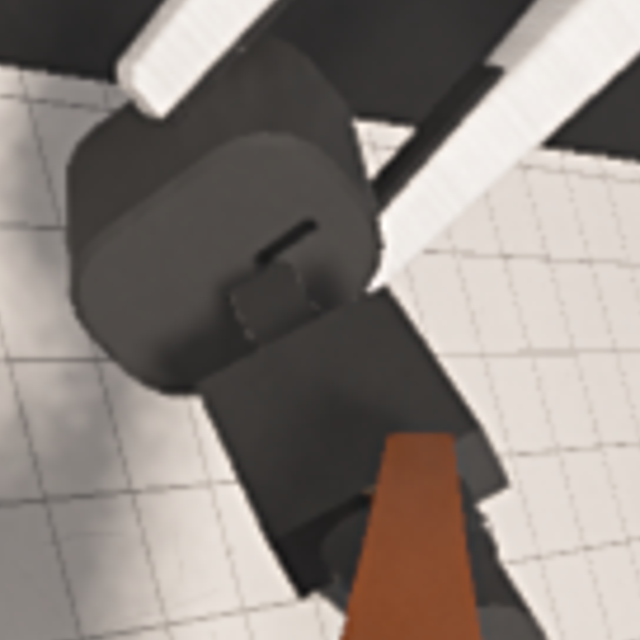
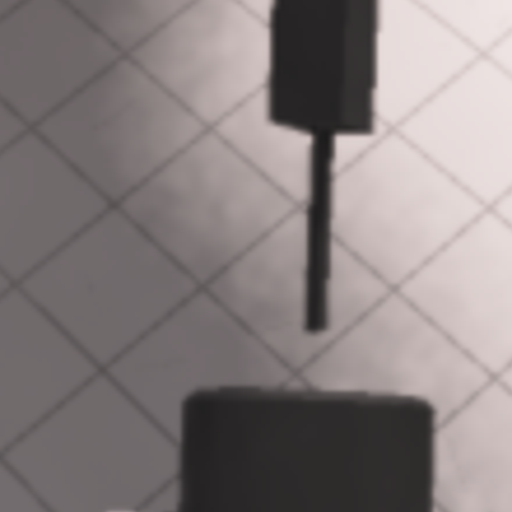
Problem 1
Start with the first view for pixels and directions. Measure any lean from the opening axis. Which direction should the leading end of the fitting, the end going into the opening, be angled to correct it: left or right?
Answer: right
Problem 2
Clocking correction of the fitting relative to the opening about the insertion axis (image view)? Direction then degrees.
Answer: CCW 12.9 deg
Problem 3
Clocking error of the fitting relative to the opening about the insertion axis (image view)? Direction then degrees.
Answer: CW 12.9 deg
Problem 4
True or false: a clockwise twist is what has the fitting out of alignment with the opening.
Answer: True
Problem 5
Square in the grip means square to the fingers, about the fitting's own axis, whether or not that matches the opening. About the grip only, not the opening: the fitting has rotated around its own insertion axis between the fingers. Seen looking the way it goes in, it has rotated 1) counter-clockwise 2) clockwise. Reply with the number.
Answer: 1
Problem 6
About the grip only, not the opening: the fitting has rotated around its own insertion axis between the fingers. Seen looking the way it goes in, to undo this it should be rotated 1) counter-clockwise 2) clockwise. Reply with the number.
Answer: 2
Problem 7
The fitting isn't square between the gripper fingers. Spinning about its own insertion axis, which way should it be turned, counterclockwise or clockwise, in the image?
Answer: clockwise
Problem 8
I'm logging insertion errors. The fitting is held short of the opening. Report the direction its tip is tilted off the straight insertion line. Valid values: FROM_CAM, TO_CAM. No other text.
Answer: FROM_CAM
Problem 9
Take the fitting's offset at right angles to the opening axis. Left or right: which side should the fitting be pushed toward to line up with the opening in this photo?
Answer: right
